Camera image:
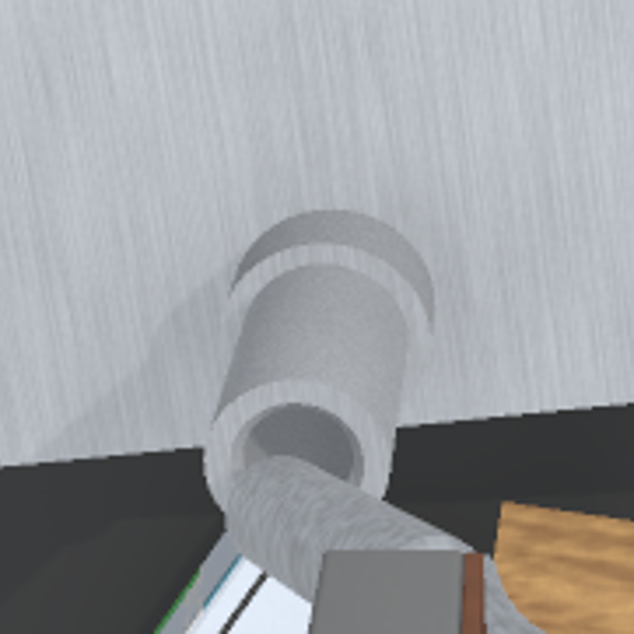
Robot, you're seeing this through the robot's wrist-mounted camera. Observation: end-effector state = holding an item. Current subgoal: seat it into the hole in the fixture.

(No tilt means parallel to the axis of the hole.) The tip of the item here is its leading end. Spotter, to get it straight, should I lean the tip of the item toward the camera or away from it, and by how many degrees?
Toward the camera, 27°
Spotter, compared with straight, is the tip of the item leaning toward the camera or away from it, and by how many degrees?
Away from the camera, 27°
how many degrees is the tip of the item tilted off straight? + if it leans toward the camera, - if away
-27°
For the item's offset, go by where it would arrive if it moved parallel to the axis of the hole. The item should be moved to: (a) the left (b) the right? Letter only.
b
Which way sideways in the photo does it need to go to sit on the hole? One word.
right
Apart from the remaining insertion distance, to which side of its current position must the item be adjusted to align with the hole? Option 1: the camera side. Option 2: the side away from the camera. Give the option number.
1
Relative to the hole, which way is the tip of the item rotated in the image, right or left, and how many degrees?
Left, 20 degrees
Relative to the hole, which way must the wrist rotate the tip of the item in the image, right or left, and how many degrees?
Right, 20 degrees
